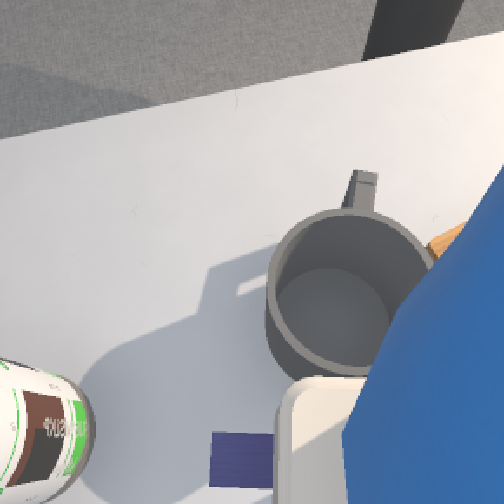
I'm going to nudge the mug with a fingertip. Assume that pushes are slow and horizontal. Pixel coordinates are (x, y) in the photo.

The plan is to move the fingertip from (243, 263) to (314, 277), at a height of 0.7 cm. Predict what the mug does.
It slides, and turns clockwise by about 30° (seen from above).
